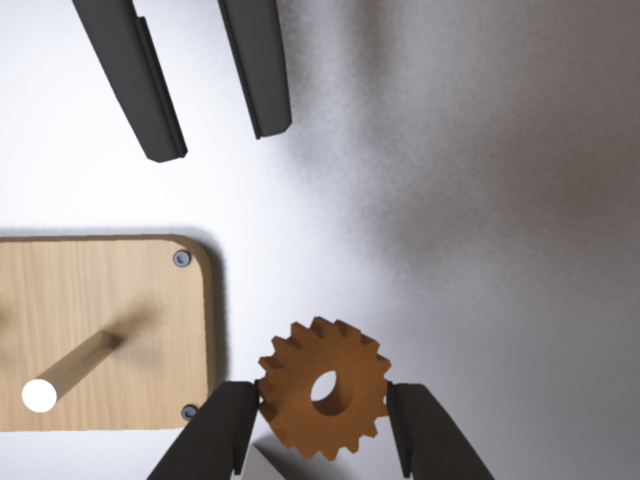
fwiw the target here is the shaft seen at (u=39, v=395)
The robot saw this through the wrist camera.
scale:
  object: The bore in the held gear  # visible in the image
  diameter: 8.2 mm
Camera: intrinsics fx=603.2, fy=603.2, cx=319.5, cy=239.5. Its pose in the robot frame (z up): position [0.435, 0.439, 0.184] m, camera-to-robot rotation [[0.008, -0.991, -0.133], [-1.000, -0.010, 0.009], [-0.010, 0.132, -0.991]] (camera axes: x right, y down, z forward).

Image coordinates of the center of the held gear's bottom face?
(316, 379)
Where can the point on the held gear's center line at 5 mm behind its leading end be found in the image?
(325, 387)
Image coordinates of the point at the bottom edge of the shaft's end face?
(40, 411)
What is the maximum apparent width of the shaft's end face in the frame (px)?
34
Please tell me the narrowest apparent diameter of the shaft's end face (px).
31
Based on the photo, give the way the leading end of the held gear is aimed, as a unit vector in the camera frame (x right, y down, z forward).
[-0.34, -0.06, 0.94]
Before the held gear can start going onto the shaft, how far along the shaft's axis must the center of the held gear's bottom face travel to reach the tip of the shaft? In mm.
19 mm
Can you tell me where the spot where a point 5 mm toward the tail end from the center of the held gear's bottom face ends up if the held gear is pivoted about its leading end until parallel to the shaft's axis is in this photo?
(315, 389)
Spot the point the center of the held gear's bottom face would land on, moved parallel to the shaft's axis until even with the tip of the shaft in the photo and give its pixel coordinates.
(317, 348)
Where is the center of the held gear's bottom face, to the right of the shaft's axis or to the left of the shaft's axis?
Right
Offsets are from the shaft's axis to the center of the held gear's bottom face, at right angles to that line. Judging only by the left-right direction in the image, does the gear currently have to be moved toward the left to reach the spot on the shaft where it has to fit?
Yes
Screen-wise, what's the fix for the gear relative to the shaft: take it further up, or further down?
Take it further down on the screen.
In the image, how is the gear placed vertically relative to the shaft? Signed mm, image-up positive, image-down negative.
+11 mm
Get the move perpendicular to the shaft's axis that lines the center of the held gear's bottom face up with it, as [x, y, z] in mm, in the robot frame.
[-11.9, 63.2, 0.0]
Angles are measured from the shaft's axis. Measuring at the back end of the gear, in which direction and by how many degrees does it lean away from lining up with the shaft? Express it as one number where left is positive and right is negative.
-21°
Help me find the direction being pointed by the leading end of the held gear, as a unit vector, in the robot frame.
[-0.07, 0.35, -0.93]
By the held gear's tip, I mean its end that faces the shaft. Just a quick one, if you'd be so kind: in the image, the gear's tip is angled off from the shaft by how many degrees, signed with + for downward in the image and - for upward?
+4°
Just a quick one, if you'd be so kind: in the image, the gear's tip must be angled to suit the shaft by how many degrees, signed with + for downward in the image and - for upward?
-4°
